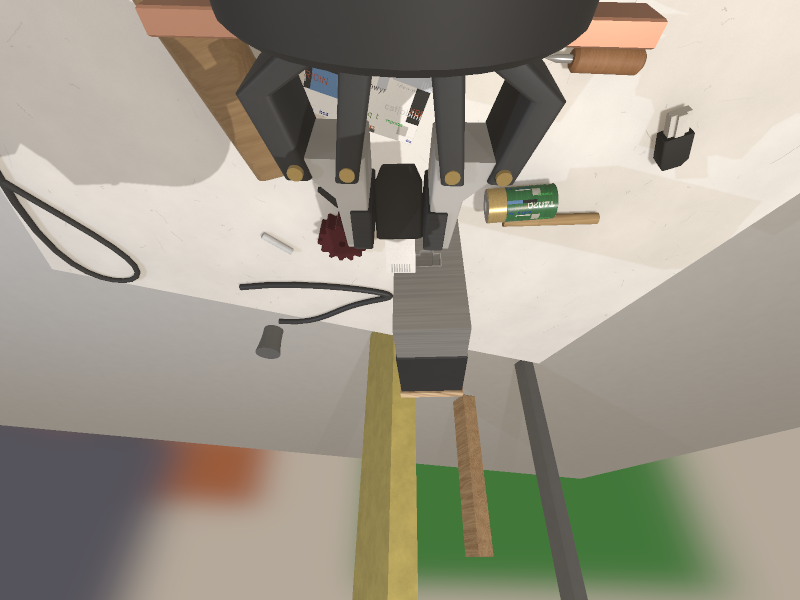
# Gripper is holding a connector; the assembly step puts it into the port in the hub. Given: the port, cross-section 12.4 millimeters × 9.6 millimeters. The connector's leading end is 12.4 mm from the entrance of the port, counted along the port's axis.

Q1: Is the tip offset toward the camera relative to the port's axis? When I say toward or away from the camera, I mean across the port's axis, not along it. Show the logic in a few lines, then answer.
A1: Tip at (401, 270), port at (426, 260)
Gap along the axis ≈ 12.4 mm
Pushed straight in, it lands at (403, 288)
Its miss has a component of 27.3 px toward the camera
Scale that way ≈ 1.69 px/mm
Offset = 27.3 / 1.69 = 16.2 mm
So: yes
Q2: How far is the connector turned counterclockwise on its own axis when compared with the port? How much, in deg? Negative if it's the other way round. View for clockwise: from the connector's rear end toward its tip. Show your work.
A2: Across its tip, its midline runs from (387, 270) to (415, 269)
Matched to the port, that would run from (387, 270) to (415, 269)
So it's rolled about 0°
So: 0
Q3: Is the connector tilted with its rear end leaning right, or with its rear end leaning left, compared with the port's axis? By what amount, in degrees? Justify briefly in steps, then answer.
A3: Tip at (401, 270)
30 mm back along its center line: (398, 195)
If it were straight, that would be at (395, 212)
The difference has a component of 3.3 px right
At about 2.8 px/mm, that's 3.3 / 2.8 = 1.2 mm
Its rear end leans asin(1.2 / 30) = 2° that way, so its tip points left
So: right, 2°
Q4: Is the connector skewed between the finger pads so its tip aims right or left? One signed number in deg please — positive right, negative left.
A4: 3
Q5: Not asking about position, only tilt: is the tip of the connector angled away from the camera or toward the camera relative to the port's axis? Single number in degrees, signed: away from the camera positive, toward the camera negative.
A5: -27
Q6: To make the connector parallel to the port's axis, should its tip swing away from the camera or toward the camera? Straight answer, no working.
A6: away
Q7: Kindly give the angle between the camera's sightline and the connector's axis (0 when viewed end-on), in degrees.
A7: 68°
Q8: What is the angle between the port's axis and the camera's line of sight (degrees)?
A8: 43°
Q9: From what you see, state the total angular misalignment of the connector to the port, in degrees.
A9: 27°
